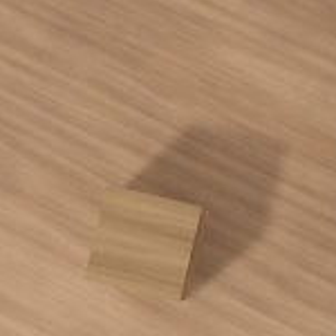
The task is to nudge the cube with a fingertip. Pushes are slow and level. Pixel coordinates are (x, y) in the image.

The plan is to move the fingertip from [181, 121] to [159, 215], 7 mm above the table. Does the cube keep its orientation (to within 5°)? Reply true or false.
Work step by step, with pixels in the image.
In the image, it goes mostly down.
The center of mass is at [148, 243].
The push's line passes through the center of mass.
Pushing down, through the center of mass, slides it with almost no turn.
Answer: true
